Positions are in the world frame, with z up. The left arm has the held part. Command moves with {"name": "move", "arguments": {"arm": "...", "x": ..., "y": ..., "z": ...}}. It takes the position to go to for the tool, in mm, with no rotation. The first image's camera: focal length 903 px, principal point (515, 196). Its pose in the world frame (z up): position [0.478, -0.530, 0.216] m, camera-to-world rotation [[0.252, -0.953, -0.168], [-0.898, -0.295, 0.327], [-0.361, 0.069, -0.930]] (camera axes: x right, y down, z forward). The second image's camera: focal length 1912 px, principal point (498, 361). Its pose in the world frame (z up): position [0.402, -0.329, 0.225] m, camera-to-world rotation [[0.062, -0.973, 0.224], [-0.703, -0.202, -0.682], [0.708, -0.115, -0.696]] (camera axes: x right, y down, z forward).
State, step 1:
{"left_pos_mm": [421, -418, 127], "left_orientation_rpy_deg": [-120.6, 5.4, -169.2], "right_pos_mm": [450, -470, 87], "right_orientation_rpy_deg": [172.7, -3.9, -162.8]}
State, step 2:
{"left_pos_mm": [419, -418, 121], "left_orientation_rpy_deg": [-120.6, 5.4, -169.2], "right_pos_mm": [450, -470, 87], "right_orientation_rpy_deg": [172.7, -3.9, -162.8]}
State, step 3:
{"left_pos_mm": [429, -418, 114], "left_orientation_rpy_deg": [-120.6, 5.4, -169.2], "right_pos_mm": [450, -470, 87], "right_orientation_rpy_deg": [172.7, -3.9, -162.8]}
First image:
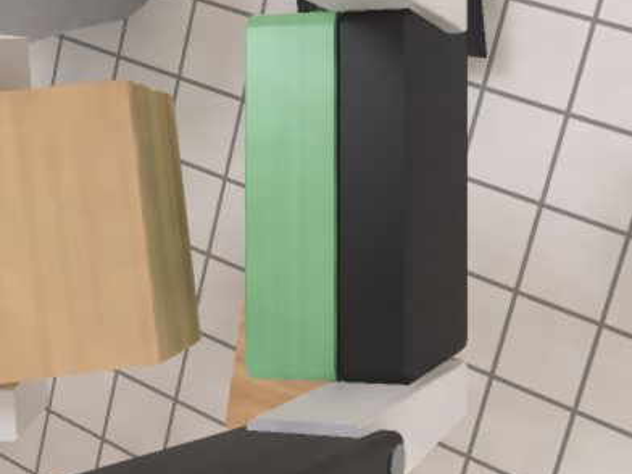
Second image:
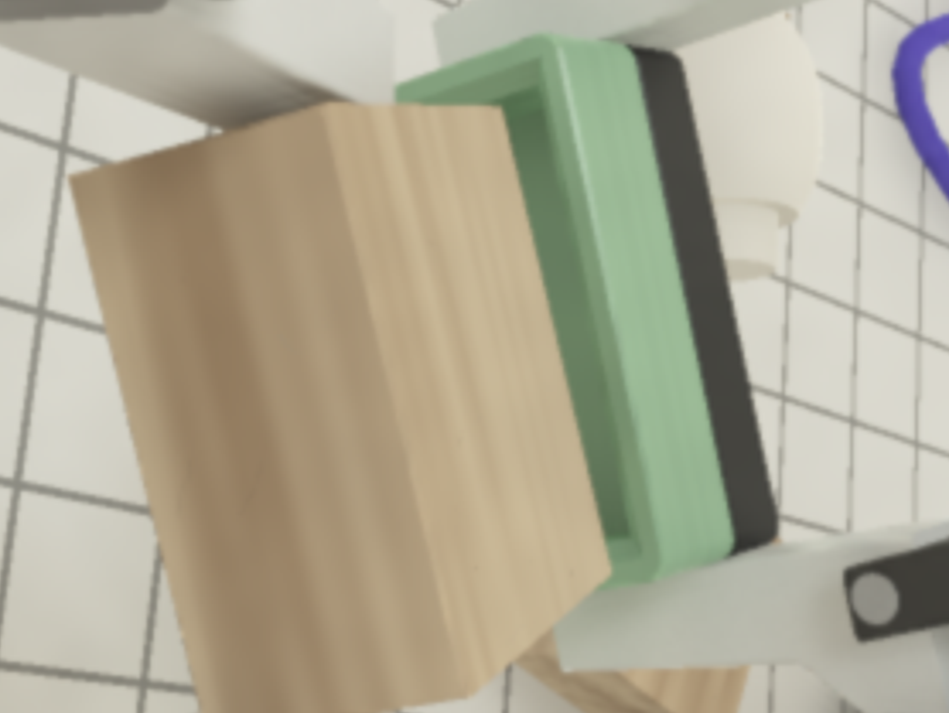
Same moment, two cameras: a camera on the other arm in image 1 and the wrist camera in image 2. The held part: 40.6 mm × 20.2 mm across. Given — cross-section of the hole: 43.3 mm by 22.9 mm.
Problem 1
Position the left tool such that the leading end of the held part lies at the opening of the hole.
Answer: {"name": "move", "arguments": {"arm": "left", "x": 436, "y": -431, "z": 103}}

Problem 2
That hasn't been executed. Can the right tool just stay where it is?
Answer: {"name": "move", "arguments": {"arm": "right", "x": 450, "y": -470, "z": 87}}
